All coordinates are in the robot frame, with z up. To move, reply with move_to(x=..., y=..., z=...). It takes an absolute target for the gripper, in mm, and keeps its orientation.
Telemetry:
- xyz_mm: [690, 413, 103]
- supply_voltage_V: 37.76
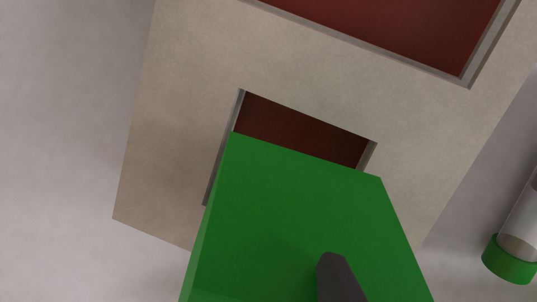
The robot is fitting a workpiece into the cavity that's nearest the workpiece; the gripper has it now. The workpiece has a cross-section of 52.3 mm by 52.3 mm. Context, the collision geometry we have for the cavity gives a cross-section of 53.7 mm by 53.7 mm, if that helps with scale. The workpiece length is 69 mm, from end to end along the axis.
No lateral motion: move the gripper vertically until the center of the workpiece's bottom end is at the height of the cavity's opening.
move_to(x=690, y=413, z=86)
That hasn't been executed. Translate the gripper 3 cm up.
move_to(x=690, y=413, z=133)
